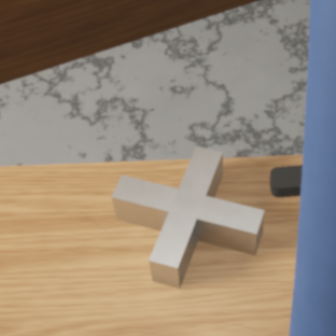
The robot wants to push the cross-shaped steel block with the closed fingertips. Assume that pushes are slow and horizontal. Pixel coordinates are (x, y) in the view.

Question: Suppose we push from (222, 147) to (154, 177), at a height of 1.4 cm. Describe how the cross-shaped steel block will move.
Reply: It slides, and turns counterclockwise by about 30° (seen from above).
